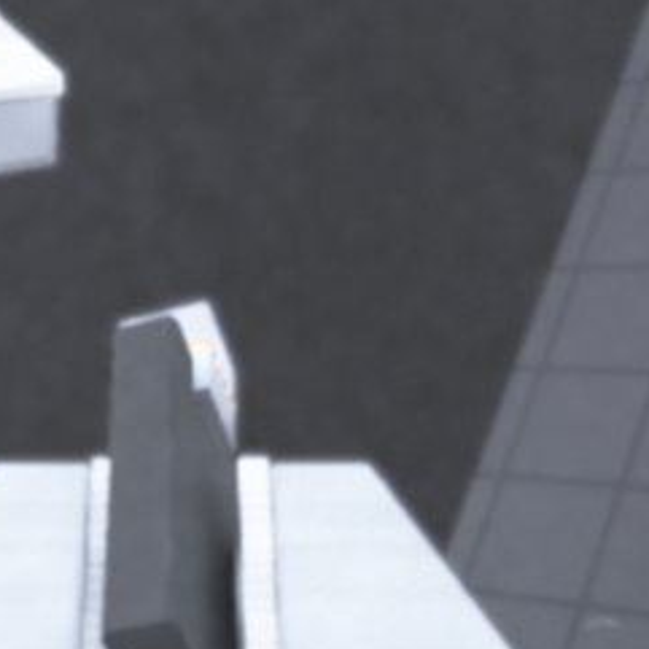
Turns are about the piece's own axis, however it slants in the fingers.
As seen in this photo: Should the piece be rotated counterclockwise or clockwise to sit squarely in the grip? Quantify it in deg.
Clockwise, 17°
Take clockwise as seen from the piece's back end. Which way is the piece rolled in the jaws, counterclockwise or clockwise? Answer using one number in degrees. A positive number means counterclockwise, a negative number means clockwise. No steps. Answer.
+17
